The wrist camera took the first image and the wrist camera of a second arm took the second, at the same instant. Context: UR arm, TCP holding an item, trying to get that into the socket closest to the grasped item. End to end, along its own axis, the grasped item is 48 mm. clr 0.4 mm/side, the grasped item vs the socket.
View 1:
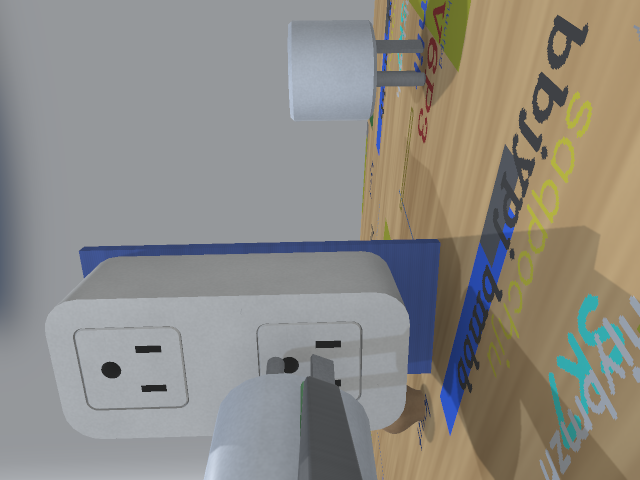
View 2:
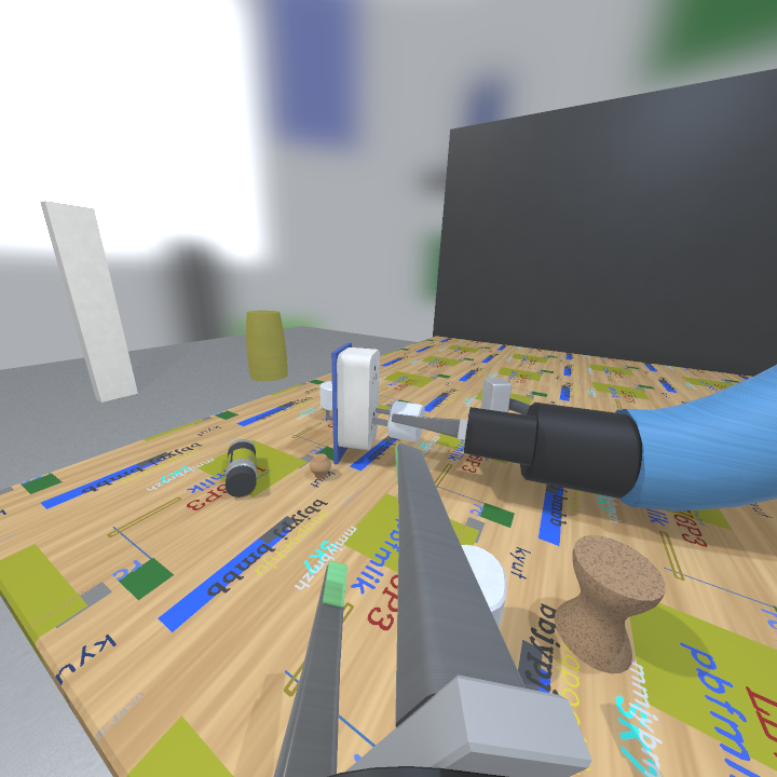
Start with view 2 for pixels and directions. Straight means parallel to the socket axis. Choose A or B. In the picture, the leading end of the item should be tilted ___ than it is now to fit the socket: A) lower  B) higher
A
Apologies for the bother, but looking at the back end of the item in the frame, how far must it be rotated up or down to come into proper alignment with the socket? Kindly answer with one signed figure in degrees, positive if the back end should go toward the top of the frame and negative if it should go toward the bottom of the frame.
+3°
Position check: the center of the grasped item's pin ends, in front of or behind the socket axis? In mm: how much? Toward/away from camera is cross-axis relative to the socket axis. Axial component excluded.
2.0 mm in front
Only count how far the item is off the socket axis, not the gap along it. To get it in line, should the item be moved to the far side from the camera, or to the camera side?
To the far side from the camera, 2.0 mm.
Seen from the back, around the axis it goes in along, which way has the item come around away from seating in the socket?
Clockwise
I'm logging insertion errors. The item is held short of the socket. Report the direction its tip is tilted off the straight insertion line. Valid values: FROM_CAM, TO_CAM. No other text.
FROM_CAM
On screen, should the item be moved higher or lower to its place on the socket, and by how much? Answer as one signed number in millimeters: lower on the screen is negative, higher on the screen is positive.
-3.6 mm
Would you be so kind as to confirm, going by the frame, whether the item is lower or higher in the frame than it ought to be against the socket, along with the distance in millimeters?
Higher, 3.6 mm
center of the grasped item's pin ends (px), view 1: (295, 368)
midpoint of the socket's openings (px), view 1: (310, 364)
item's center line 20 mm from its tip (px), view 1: (293, 426)
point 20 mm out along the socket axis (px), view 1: (311, 412)
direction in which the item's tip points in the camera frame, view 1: [-0.02, -0.46, 0.89]
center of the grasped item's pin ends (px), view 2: (375, 415)
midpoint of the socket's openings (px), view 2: (373, 419)
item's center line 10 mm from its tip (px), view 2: (384, 417)
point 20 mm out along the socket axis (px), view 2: (392, 421)
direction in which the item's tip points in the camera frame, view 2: [-0.95, -0.13, 0.29]
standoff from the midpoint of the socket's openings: 1.4 mm
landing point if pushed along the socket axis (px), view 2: (373, 415)
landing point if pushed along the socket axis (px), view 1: (295, 365)
